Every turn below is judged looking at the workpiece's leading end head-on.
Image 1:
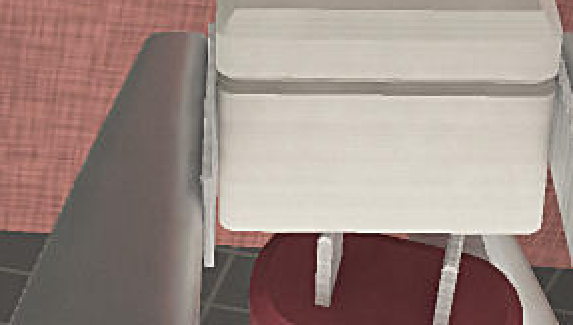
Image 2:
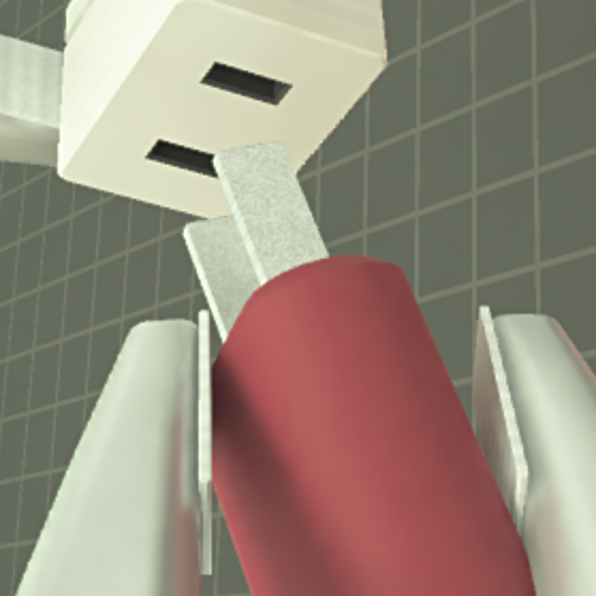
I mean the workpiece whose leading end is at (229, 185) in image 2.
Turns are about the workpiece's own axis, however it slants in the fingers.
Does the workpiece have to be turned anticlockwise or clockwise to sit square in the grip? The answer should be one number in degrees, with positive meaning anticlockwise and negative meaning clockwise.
-14
